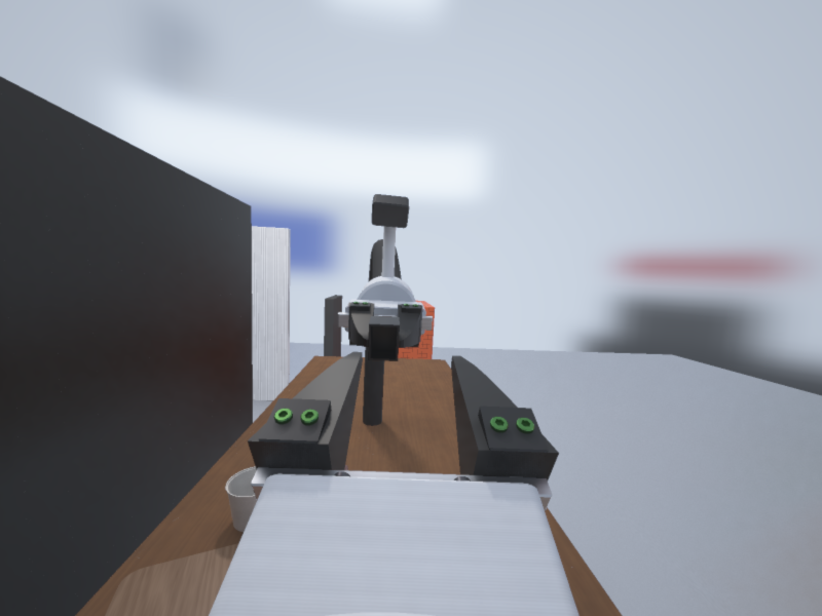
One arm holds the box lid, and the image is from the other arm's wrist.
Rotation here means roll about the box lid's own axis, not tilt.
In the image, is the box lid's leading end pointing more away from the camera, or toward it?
toward
